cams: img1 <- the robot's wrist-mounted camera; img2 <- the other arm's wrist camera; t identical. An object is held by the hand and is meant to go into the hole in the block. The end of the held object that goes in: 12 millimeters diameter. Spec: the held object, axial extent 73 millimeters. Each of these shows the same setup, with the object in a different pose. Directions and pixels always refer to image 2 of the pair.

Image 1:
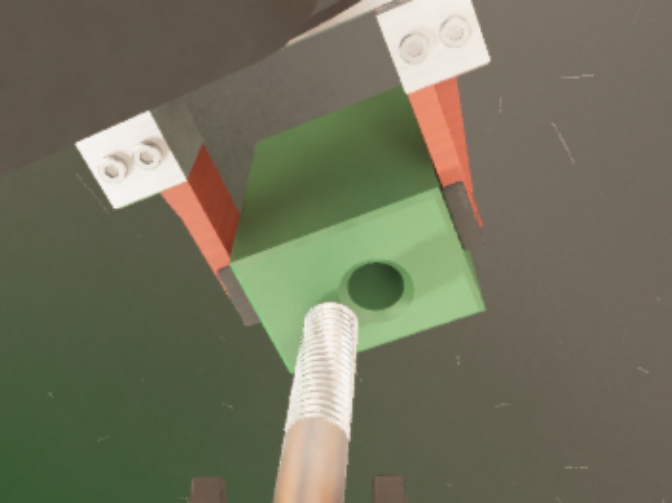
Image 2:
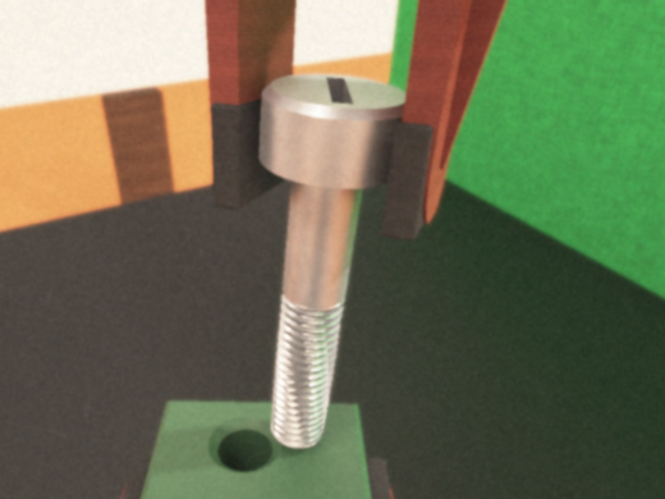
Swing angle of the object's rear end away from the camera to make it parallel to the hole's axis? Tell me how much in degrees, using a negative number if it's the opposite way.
1

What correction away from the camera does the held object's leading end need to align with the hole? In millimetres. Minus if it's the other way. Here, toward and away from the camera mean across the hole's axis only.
-2.2

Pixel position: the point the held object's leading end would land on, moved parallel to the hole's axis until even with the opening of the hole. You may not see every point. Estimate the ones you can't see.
[296, 435]

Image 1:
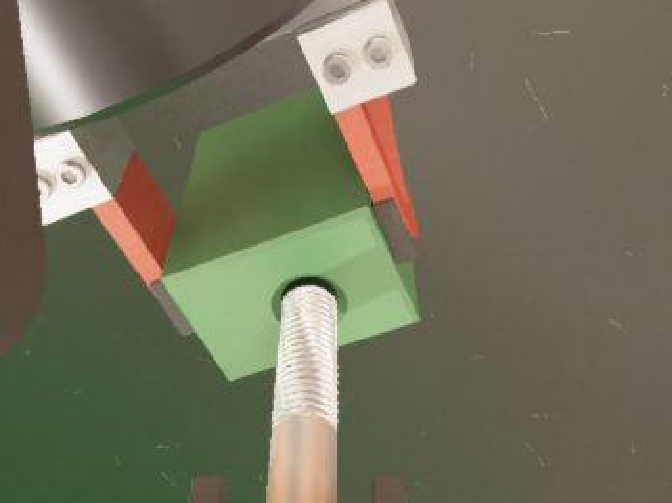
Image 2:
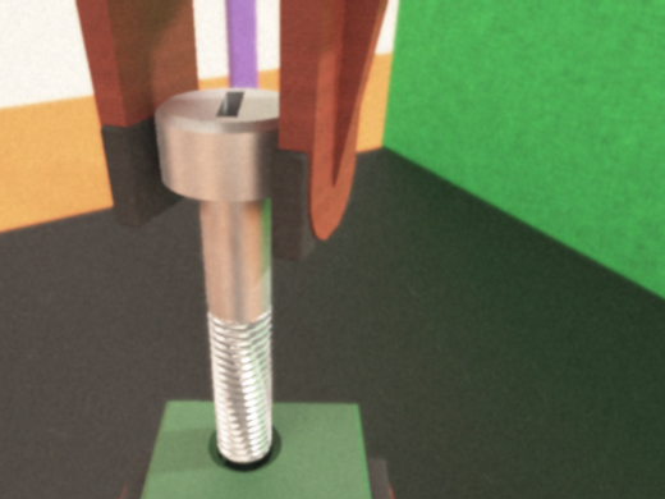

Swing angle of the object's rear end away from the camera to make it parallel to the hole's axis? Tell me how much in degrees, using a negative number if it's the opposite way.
0

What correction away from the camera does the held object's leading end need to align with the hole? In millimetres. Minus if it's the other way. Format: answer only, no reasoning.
0.0

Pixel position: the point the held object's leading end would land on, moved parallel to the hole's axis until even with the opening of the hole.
[244, 443]
